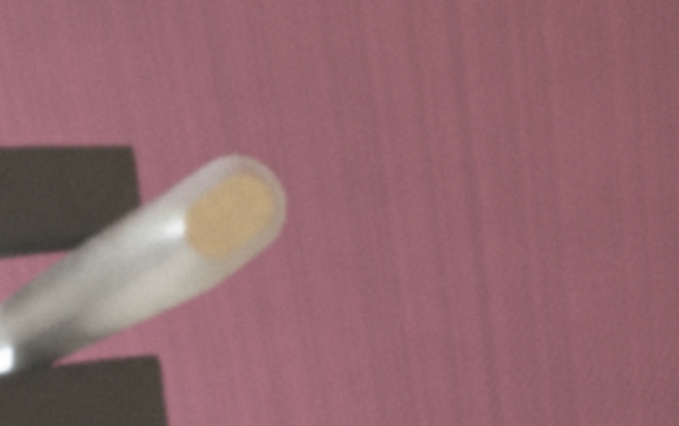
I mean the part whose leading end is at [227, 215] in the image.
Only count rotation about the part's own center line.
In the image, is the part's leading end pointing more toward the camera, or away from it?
Toward
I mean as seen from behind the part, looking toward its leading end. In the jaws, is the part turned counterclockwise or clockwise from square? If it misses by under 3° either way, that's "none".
Clockwise
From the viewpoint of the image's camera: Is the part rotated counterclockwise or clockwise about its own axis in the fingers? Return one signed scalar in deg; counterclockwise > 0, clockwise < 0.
+30
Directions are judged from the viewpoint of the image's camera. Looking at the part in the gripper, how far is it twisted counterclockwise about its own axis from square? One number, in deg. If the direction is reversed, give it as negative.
+30
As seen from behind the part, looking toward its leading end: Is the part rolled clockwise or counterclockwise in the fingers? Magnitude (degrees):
Clockwise, 30°
